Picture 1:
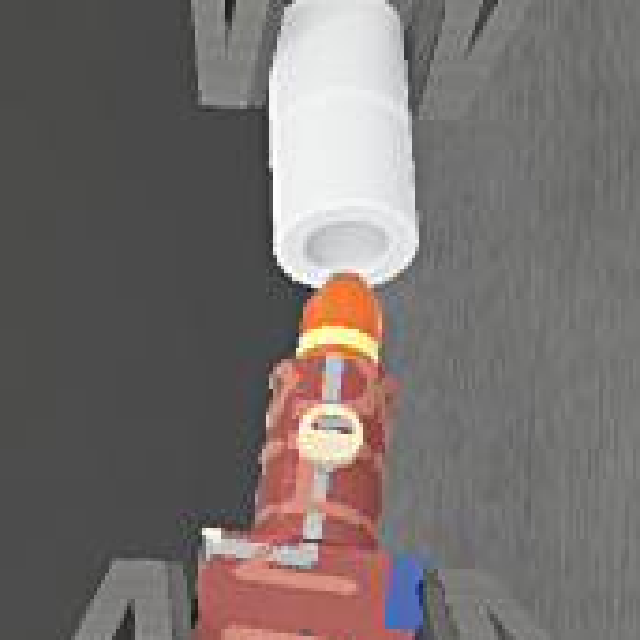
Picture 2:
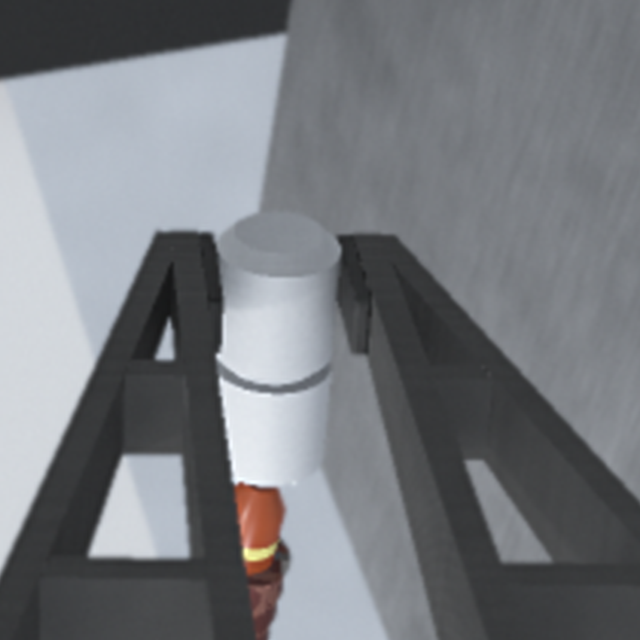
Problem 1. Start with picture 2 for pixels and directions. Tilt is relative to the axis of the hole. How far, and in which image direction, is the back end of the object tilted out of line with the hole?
8° to the left
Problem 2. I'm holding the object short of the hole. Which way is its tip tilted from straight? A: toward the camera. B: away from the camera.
A
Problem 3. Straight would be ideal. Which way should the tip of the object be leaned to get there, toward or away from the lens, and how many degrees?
Away from the lens, 6°
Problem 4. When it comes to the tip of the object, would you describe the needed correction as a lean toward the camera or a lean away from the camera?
Away
